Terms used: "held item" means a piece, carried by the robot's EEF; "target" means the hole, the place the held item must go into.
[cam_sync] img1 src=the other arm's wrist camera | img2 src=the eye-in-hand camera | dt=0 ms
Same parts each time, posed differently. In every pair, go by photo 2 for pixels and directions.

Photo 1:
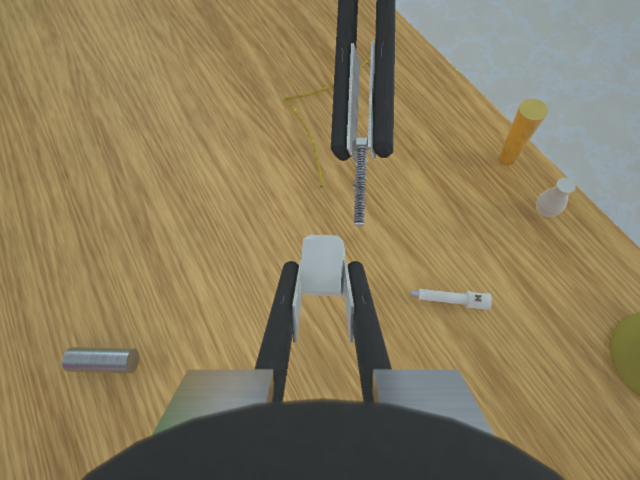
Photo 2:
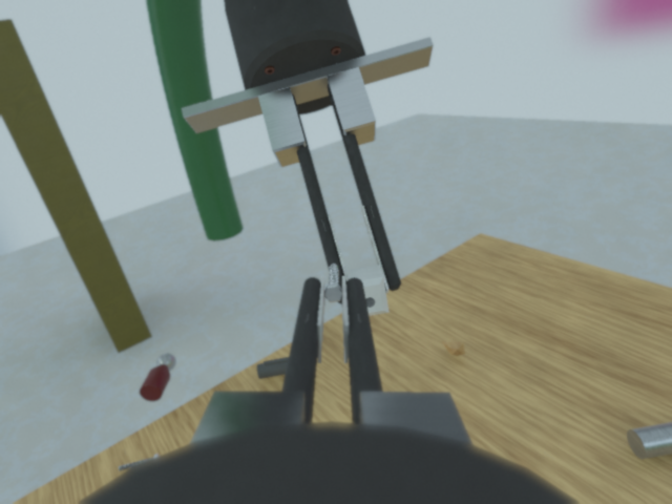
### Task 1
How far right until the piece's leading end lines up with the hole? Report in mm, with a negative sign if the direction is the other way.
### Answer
+13.9
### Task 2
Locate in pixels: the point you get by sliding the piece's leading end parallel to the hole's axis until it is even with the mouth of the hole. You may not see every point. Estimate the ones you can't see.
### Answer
(333, 267)

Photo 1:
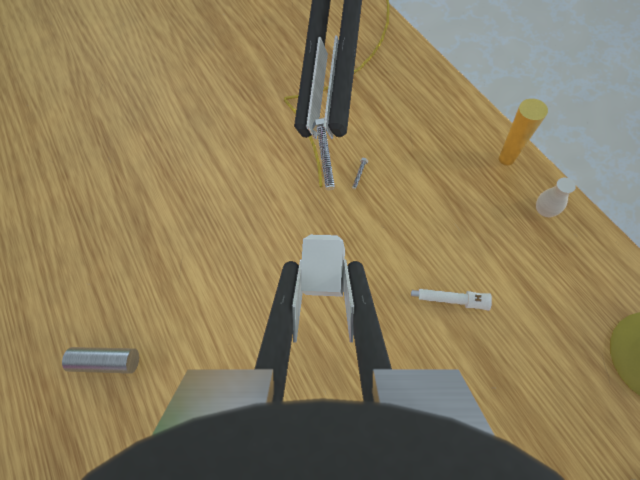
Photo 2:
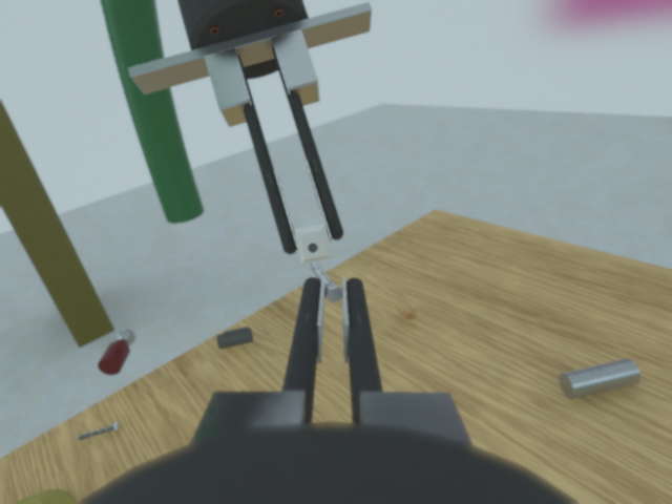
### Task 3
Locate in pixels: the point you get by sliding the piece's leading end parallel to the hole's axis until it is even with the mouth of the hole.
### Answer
(312, 250)

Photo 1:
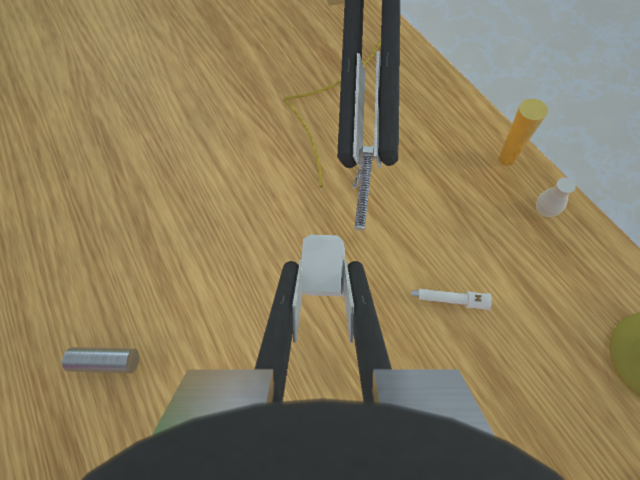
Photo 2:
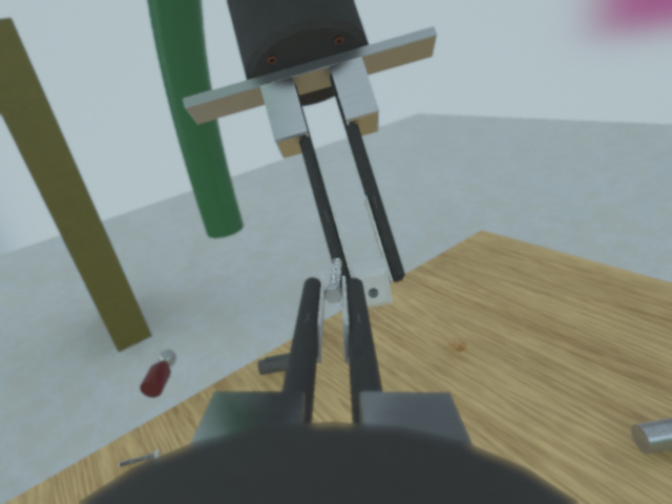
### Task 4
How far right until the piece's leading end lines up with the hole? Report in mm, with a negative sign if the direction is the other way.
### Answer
+13.5
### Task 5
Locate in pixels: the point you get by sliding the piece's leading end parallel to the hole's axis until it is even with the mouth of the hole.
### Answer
(337, 261)

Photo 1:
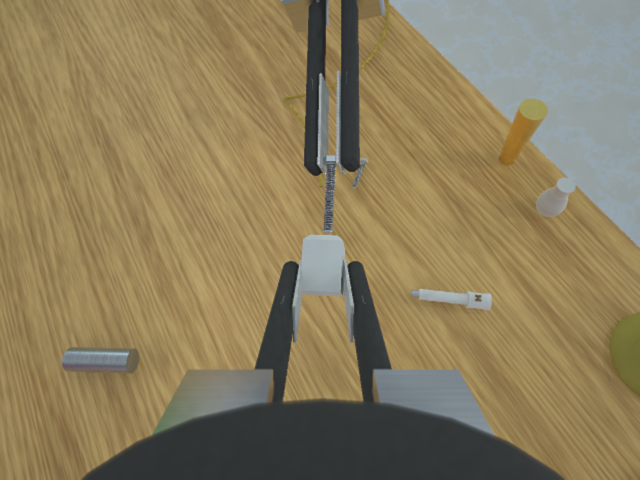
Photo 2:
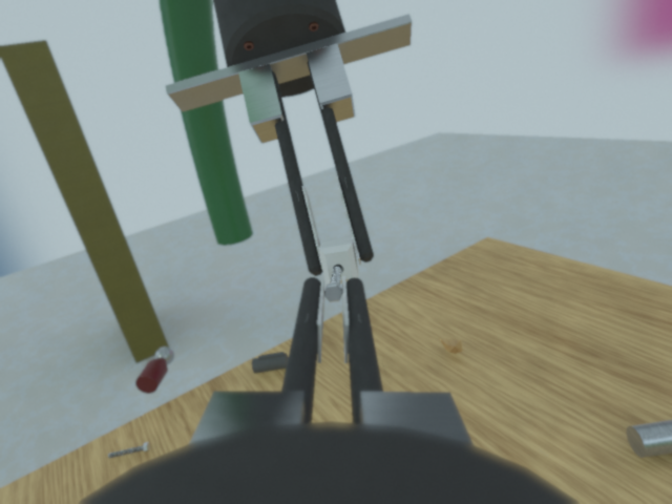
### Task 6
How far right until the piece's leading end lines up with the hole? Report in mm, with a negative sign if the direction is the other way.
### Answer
+0.4
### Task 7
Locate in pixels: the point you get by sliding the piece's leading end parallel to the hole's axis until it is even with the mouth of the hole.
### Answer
(337, 269)

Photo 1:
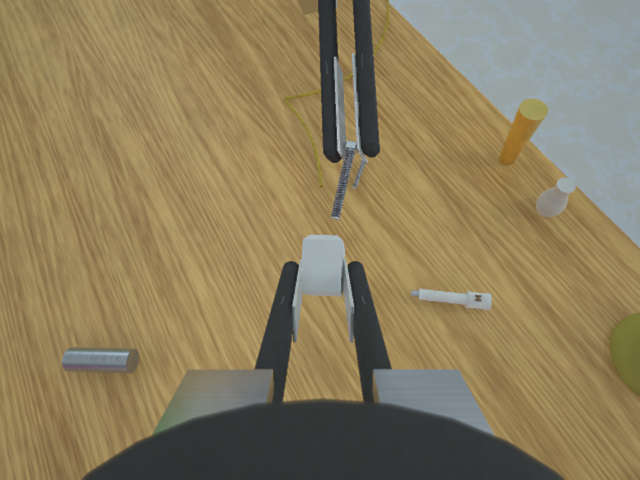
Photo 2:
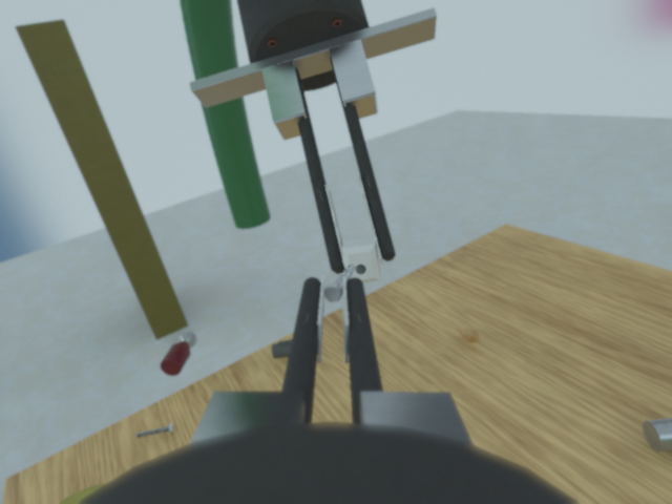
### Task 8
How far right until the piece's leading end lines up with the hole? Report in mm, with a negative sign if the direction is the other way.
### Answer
+3.9
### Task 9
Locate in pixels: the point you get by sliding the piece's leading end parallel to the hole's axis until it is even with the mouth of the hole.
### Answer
(352, 262)

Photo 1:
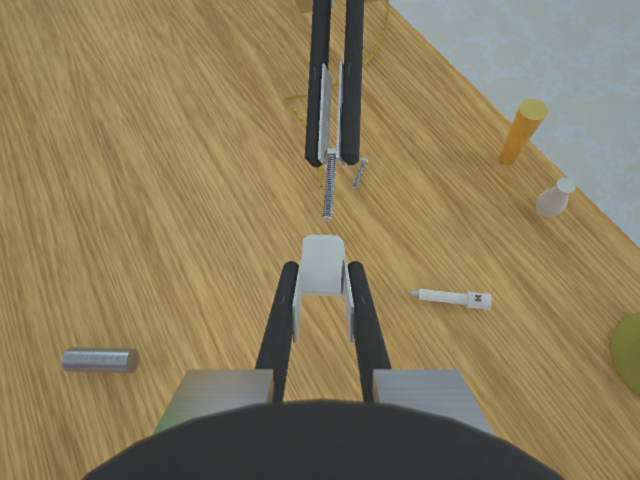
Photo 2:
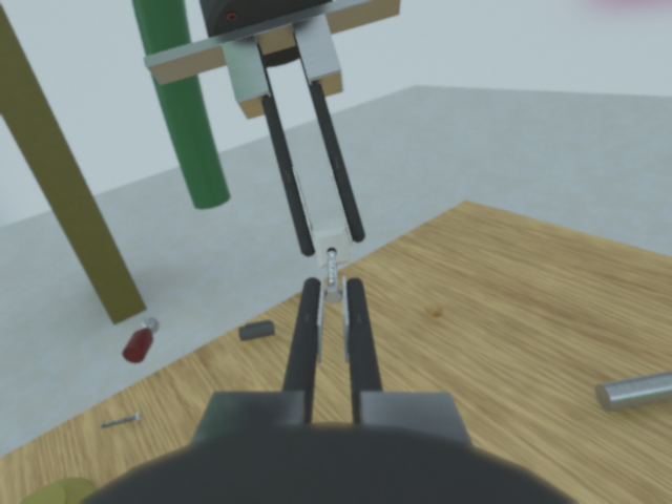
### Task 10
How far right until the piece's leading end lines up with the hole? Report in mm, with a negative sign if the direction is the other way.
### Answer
+0.2
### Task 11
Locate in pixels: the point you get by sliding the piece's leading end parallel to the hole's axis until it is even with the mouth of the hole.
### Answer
(331, 249)
